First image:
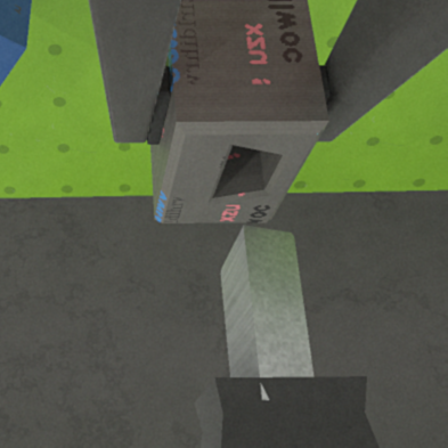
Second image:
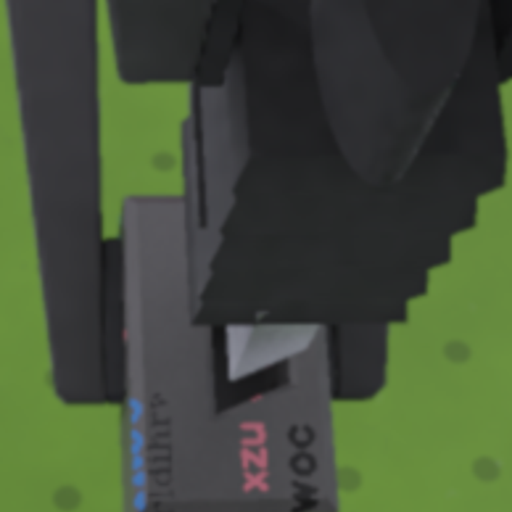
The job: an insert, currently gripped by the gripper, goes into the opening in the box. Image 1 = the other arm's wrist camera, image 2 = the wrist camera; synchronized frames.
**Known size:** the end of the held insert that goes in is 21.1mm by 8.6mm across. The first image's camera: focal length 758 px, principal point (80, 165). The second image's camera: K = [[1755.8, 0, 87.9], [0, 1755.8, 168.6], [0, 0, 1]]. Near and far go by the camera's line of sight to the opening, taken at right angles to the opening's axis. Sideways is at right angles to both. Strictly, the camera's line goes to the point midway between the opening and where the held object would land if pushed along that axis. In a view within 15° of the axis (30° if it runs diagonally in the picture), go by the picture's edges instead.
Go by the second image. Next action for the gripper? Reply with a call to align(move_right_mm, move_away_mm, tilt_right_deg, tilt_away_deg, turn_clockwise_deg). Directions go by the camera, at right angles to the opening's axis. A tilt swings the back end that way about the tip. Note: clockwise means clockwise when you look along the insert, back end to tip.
align(0.0, 0.0, 0, 0, 0)
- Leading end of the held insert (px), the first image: (256, 247)
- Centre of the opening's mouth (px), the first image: (248, 177)
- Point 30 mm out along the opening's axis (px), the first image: (268, 351)
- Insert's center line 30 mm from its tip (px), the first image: (279, 439)
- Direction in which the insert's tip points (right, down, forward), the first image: [-0.01, -0.89, 0.45]
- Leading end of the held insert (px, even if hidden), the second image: (262, 290)
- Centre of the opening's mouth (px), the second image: (249, 322)
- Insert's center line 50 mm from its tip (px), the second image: (335, 114)
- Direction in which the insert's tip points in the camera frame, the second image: [-0.03, 0.36, 0.93]
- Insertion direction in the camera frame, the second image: [-0.03, 0.36, 0.93]
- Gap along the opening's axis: 12.9 mm
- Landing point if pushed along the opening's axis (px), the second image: (249, 322)
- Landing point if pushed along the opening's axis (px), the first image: (248, 177)
